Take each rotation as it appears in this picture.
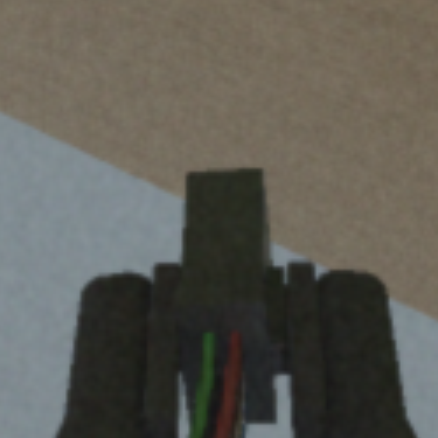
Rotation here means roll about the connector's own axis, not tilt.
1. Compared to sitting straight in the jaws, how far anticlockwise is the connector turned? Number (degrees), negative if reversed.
4
